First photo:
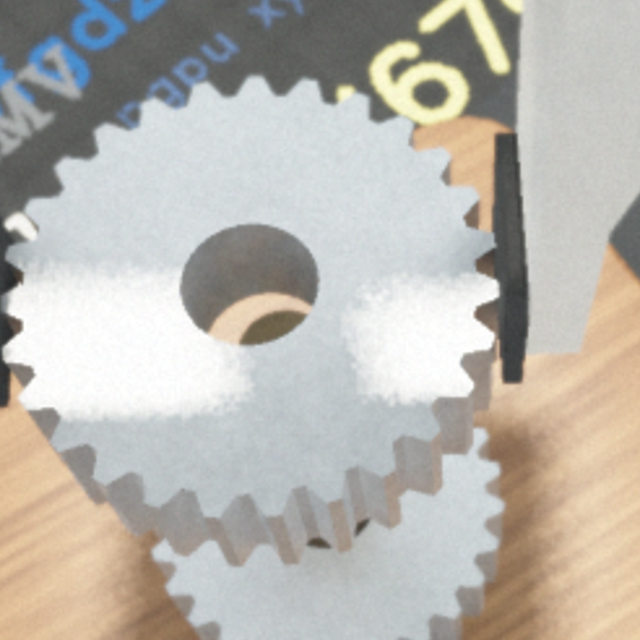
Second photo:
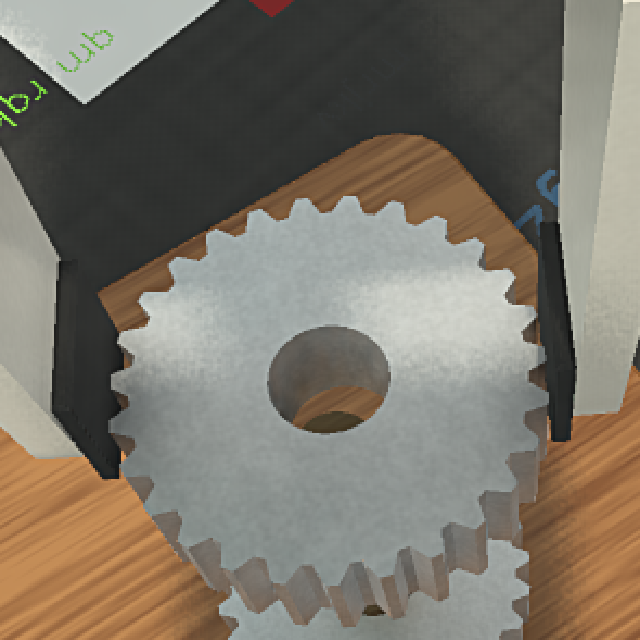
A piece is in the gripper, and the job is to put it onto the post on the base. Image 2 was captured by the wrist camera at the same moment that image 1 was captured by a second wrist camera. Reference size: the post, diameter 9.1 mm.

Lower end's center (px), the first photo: [268, 350]
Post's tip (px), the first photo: [284, 351]
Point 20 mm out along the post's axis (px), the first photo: [252, 233]
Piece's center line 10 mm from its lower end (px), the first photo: [252, 295]
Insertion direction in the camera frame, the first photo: [0.02, 0.34, 0.94]
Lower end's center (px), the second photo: [345, 435]
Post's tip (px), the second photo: [335, 448]
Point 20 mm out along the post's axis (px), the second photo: [305, 350]
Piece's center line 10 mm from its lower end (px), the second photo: [331, 388]
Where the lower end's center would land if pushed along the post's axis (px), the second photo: [347, 442]
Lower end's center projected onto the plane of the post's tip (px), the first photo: [270, 358]

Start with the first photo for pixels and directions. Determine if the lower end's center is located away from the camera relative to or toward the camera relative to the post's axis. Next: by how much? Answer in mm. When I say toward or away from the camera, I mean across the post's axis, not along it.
Toward, 0.3 mm

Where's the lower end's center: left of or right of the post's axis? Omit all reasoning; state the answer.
Left

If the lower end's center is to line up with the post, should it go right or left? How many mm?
Right, 1.4 mm

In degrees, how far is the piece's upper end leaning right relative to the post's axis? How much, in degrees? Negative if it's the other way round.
0

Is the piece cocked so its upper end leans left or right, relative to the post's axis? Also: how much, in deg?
0°
